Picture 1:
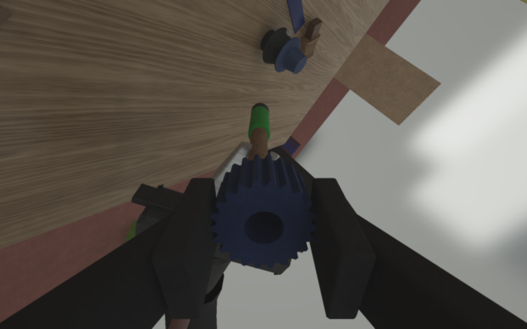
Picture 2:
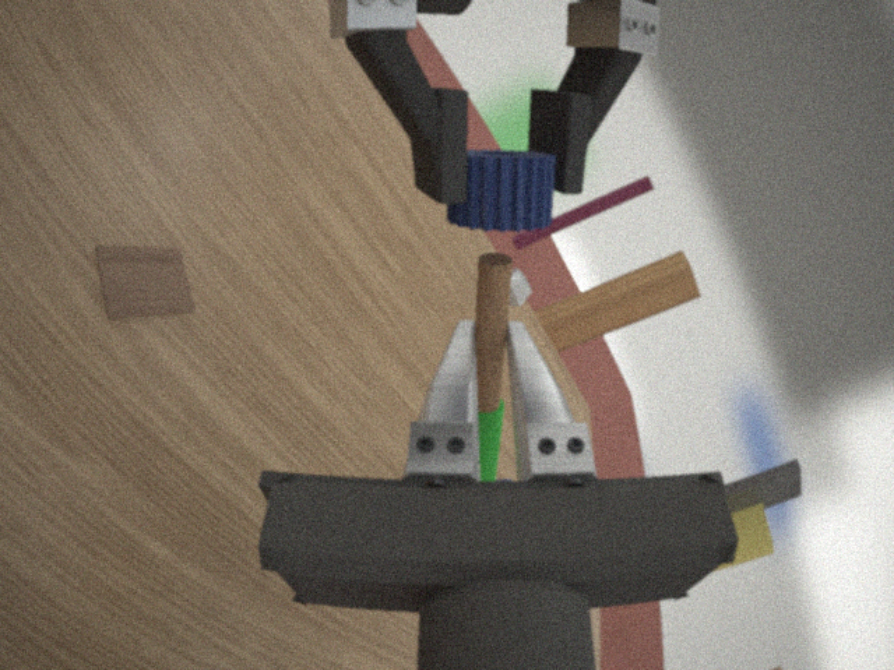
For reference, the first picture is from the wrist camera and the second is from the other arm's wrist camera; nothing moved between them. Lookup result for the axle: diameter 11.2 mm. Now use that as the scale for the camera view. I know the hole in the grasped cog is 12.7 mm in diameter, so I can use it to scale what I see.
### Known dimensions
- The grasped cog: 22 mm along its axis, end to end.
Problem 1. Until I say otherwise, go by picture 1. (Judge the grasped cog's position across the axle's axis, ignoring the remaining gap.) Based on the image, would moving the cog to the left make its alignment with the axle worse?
No

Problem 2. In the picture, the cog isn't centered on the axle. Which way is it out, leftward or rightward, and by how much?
Rightward, 2.6 mm

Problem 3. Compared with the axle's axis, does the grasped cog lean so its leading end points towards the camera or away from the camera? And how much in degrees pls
away, 6°

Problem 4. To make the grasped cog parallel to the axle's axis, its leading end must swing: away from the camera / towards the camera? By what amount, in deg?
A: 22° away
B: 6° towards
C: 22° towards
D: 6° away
B

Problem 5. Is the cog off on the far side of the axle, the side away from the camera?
No
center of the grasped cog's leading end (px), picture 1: (262, 193)
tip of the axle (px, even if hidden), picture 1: (256, 185)
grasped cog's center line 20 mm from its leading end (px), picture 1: (263, 224)
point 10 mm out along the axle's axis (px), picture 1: (256, 198)
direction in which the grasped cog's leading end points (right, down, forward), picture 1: [-0.02, -0.39, 0.92]
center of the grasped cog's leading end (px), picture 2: (499, 220)
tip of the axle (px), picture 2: (495, 259)
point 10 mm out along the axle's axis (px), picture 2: (497, 230)
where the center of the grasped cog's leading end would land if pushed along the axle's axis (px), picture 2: (497, 253)
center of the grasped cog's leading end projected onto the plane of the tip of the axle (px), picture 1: (262, 177)

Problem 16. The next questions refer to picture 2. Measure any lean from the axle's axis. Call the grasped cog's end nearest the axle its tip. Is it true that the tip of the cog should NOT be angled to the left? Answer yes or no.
no

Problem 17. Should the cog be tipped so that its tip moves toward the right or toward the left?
Its tip should move toward the left.
